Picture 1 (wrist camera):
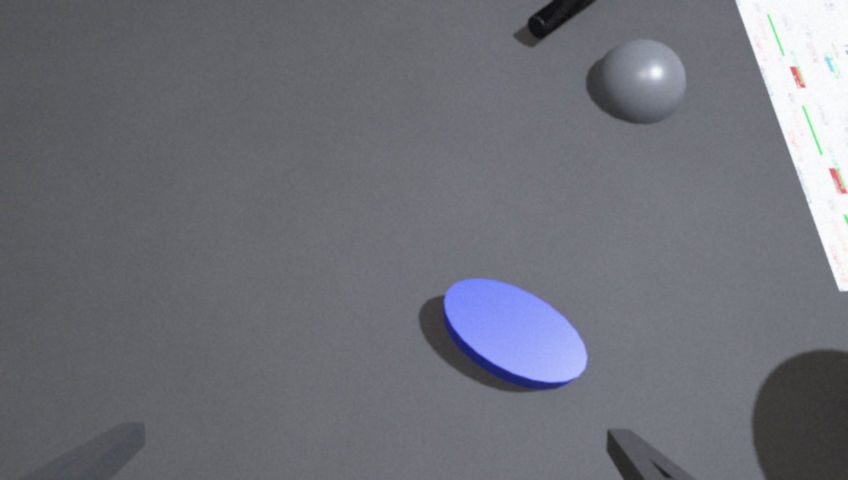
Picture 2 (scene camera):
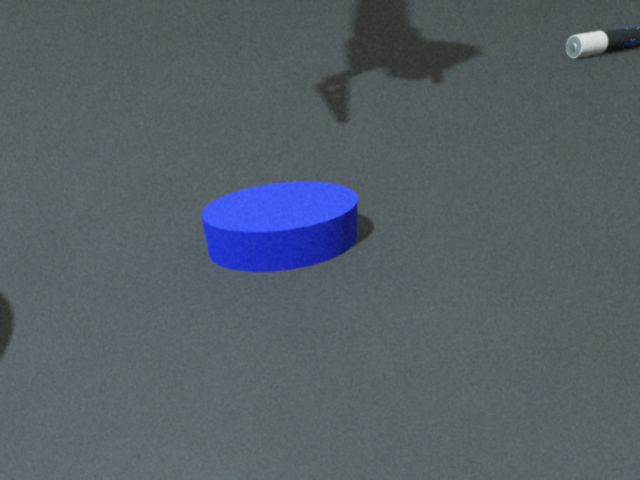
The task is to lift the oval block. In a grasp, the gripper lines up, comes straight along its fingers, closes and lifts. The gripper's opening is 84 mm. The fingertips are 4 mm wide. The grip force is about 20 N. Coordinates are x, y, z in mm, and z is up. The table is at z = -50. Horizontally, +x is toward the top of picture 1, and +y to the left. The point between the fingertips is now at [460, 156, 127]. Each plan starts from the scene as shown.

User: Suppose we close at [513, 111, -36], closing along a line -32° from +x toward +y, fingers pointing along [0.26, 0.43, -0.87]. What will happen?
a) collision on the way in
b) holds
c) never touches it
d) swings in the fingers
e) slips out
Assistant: b

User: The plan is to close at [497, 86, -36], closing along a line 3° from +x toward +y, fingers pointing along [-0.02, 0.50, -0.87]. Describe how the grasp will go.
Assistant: It slips out as the fingers close.

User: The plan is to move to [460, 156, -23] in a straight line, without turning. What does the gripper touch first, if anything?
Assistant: Nothing

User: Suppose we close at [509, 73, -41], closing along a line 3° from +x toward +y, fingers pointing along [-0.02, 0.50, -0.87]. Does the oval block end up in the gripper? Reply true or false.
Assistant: false

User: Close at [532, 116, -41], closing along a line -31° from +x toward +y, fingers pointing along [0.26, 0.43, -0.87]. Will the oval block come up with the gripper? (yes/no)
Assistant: yes

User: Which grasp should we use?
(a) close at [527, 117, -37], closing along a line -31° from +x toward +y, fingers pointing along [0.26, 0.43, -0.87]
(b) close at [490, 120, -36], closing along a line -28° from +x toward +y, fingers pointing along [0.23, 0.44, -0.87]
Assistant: (a)
